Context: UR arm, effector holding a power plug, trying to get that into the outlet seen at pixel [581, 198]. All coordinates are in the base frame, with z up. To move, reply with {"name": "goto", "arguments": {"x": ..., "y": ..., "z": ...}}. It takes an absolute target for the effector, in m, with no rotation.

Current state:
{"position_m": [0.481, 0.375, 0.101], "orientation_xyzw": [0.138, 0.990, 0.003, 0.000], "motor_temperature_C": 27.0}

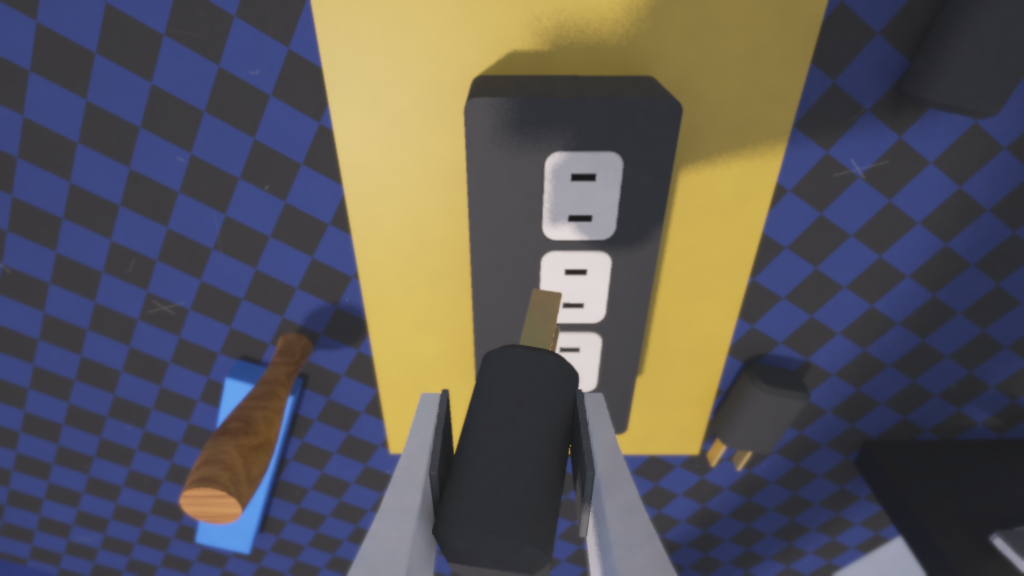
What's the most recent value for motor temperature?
27.0 C
